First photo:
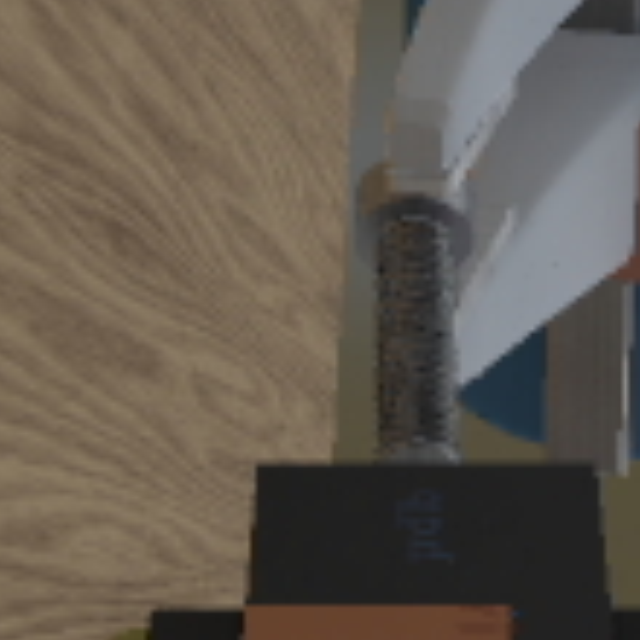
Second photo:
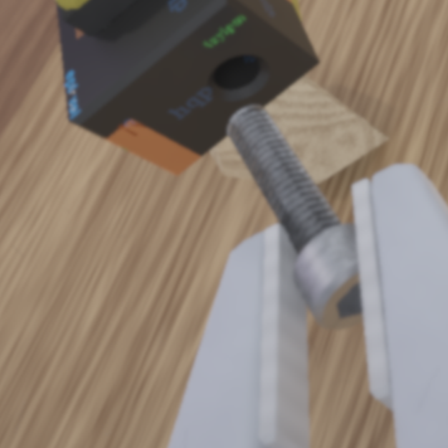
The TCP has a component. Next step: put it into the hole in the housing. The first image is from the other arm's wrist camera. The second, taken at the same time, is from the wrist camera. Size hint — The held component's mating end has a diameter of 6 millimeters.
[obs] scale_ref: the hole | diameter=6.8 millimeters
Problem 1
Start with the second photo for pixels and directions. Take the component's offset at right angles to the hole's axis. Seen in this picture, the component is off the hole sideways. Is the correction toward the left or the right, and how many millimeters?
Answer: Toward the right, 0.8 mm

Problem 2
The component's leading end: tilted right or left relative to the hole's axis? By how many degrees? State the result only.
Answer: Left, 10 deg

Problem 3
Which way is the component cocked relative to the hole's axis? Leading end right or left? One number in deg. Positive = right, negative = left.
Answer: -10

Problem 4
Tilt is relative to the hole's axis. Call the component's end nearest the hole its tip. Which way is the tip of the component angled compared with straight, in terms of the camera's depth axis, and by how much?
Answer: Away from the camera, 5°

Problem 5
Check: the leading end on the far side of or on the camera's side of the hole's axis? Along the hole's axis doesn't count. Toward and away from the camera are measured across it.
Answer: Camera's side

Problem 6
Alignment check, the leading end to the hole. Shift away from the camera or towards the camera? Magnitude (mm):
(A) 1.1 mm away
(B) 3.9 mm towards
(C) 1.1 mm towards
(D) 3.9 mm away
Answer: A
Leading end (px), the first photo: (417, 469)
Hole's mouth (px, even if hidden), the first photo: (396, 549)
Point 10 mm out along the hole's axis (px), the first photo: (397, 452)
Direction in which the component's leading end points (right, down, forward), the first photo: [-0.03, 0.76, -0.65]
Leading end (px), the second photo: (247, 122)
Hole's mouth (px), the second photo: (239, 78)
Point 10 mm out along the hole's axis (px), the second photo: (258, 135)
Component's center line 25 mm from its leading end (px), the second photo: (346, 280)
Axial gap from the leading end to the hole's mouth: 8.4 mm
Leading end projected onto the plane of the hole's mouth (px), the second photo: (231, 75)
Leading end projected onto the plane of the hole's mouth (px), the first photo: (417, 552)
